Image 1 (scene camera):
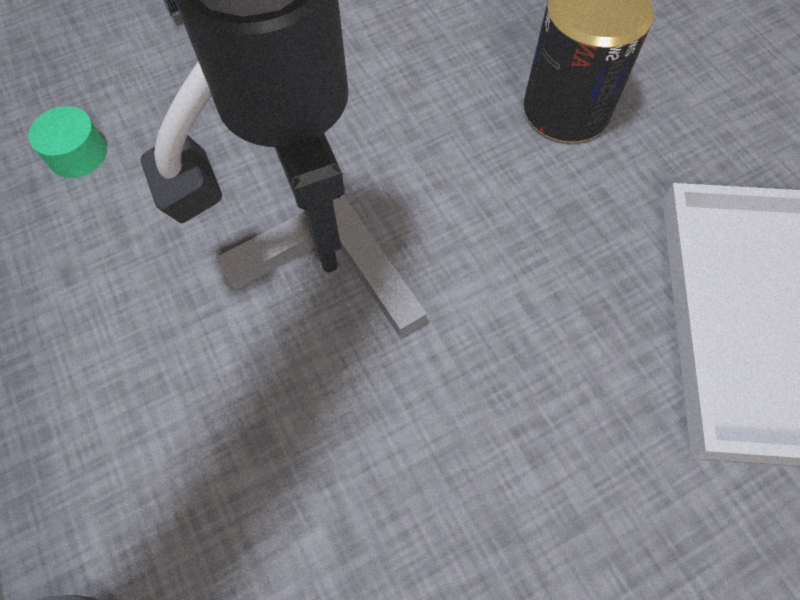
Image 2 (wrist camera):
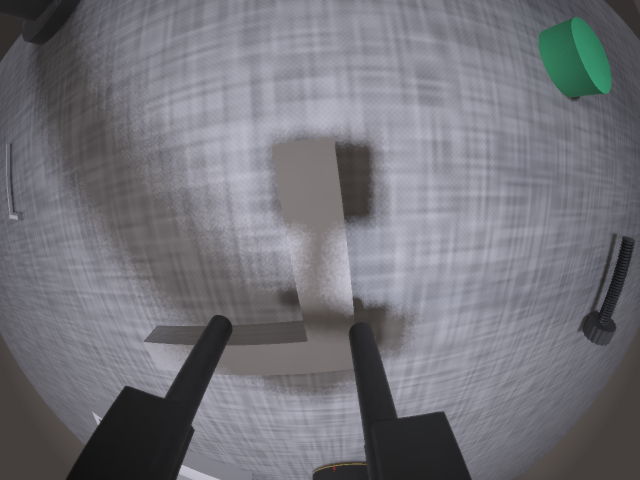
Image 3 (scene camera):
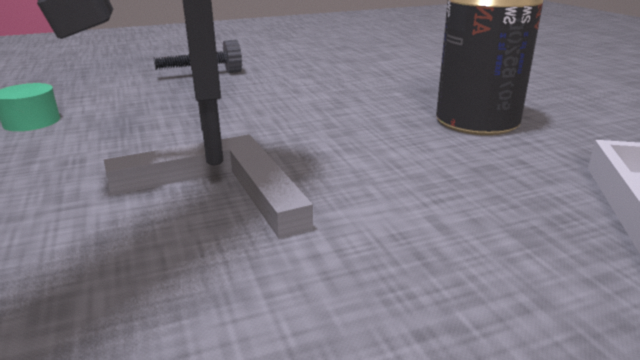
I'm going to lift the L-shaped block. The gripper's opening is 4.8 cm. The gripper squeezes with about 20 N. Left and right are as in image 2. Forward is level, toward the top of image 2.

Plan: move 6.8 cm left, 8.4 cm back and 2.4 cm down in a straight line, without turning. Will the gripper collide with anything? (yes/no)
yes
